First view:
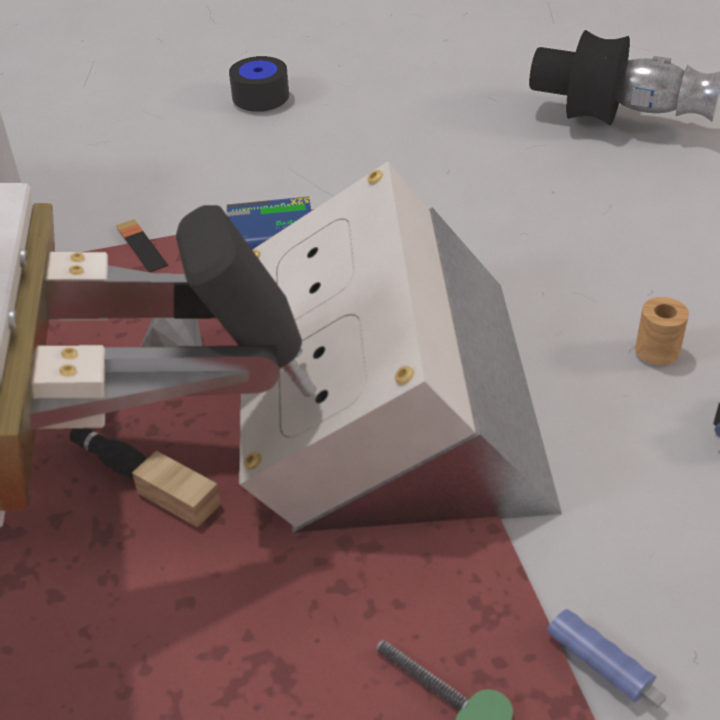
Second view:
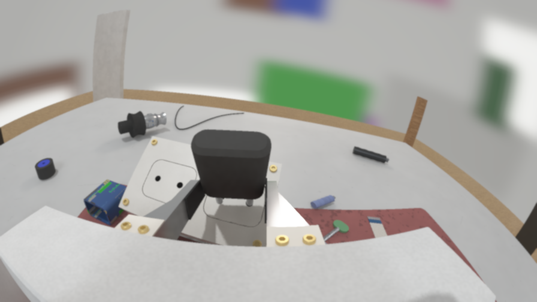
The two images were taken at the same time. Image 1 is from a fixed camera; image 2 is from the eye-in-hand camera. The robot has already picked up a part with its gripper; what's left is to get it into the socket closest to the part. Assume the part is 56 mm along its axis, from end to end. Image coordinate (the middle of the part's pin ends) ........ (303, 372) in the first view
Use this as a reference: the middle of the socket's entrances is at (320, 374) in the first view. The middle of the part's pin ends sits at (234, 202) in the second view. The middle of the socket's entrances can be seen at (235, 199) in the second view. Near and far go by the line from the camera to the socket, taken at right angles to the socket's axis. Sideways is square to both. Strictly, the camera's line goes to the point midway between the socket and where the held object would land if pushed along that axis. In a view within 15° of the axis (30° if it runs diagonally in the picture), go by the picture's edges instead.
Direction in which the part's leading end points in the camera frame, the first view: [0.45, 0.63, 0.63]

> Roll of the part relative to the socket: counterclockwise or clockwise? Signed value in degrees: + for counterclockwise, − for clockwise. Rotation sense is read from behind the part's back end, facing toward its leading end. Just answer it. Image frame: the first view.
12

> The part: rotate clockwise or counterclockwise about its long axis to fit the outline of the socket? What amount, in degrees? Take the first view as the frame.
Clockwise, 12°

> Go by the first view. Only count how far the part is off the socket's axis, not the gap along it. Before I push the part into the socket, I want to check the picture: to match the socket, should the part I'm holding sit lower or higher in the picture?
higher
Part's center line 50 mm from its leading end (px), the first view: (212, 254)
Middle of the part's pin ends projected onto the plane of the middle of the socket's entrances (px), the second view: (235, 204)
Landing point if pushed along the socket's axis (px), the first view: (312, 380)
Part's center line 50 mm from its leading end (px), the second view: (231, 149)
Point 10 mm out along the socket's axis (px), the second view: (233, 194)
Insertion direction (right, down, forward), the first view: [0.58, 0.57, 0.58]

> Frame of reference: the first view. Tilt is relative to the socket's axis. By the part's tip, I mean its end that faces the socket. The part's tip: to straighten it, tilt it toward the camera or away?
Toward, by 5°.
